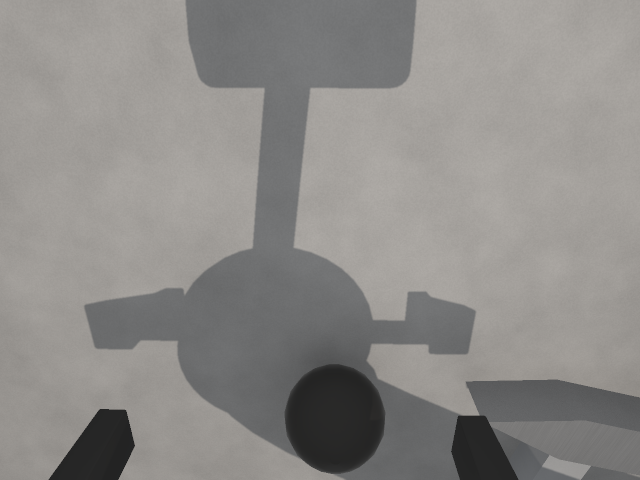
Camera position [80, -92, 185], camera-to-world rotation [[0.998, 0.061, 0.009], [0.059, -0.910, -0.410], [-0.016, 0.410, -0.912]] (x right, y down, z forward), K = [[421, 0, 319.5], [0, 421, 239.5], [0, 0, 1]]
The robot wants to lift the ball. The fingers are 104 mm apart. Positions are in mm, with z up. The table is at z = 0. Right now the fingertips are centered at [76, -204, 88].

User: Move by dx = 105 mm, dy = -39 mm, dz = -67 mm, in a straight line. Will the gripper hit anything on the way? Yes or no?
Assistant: Yes

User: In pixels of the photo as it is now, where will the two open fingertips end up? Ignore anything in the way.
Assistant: [404, 388] and [610, 391]

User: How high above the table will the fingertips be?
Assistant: 21 mm
